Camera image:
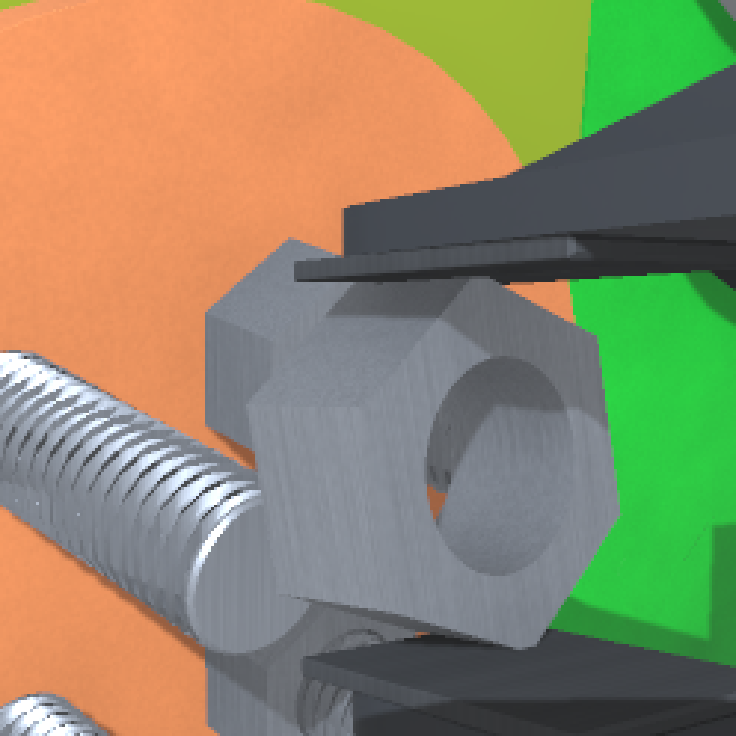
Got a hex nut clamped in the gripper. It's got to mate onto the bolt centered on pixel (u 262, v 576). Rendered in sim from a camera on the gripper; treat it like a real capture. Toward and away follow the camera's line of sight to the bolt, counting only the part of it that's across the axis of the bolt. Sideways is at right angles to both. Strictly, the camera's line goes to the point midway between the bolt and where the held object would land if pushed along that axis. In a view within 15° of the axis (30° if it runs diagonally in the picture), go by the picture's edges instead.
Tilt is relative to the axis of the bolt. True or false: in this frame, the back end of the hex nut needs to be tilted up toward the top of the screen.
False
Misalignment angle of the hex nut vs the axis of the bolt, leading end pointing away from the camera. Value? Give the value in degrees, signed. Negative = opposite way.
8
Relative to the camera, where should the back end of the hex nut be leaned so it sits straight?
Away from the camera
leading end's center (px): (382, 458)
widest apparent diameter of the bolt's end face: 166 px
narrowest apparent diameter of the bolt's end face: 114 px
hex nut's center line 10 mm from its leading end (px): (470, 463)
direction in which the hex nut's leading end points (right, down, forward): [-0.71, 0.00, 0.71]
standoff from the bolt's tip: 0.0111 m
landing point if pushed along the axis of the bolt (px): (297, 417)
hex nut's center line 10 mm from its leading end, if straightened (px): (468, 499)
